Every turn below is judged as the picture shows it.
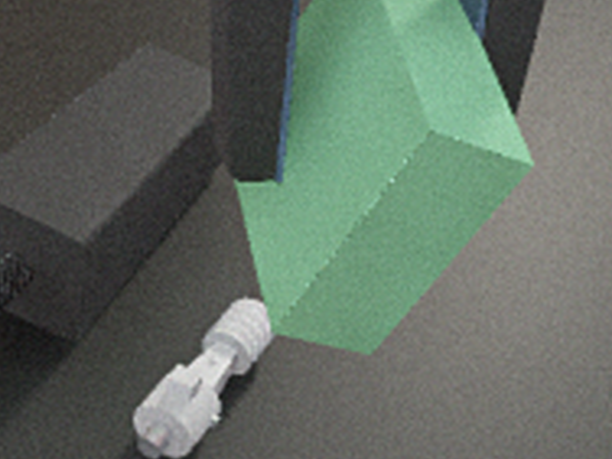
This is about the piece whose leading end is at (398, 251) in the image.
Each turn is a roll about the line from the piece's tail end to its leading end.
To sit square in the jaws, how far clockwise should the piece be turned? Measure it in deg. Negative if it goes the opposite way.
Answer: -21
